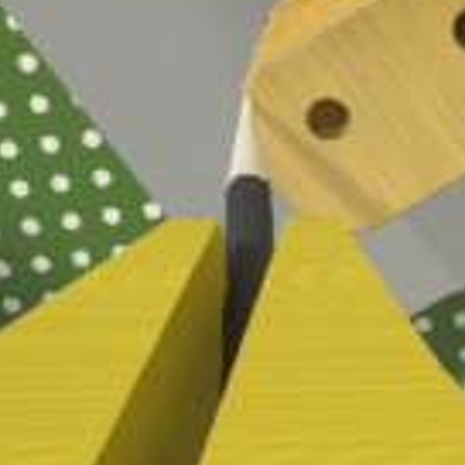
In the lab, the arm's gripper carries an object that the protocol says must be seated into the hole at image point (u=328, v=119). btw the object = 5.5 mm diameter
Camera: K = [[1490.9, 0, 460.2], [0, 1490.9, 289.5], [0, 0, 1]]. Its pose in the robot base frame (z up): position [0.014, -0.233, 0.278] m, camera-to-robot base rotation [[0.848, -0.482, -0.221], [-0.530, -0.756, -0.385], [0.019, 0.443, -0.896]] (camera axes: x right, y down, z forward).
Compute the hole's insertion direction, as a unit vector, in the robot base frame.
[0.00, 0.00, -1.00]
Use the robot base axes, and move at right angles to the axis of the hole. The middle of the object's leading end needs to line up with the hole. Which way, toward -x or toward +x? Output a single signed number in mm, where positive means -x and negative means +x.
-8
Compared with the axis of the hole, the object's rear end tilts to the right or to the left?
right
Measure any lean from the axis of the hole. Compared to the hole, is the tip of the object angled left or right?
Left.
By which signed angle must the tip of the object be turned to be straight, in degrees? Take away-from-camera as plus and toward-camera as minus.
-2°
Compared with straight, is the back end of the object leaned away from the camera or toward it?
Toward the camera
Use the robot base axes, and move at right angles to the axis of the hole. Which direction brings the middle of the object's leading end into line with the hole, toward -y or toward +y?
-y
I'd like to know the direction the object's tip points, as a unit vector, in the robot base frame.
[-0.10, 0.06, -0.99]
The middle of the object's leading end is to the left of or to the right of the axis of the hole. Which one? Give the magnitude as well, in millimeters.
12 mm left
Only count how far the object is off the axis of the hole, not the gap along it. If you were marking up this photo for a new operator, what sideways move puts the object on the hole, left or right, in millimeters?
Right, 12 mm
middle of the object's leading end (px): [247, 99]
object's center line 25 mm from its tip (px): [248, 162]
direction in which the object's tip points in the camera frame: [-0.13, -0.44, 0.89]
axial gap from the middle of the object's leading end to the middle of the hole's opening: 0 mm
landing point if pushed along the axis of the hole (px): [247, 99]
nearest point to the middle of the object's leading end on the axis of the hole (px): [328, 119]
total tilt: 6°
